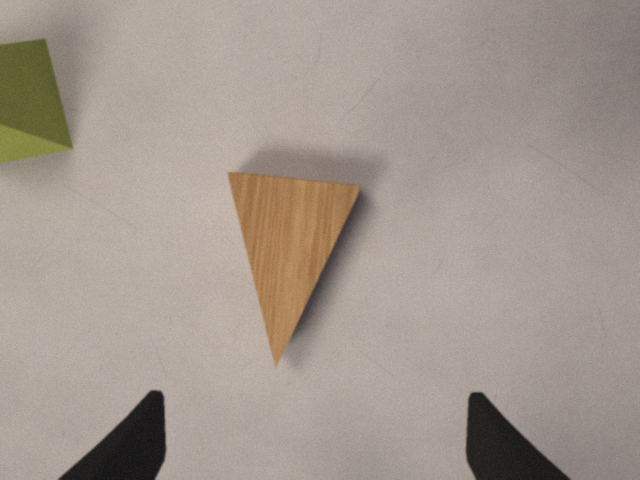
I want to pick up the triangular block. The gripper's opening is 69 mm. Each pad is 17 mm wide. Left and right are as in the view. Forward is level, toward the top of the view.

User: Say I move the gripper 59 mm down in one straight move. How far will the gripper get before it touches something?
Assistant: All the way

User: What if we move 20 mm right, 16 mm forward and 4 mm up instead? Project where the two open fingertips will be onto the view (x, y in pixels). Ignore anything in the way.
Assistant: (249, 361) and (567, 363)

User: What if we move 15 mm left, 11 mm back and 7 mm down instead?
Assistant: (112, 453) and (394, 454)

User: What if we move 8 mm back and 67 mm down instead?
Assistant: (222, 351) and (411, 352)

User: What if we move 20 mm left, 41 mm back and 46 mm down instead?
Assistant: (154, 469) and (361, 470)

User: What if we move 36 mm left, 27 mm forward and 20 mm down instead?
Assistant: (45, 288) and (309, 290)

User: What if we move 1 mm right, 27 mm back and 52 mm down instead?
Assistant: (219, 421) and (421, 422)
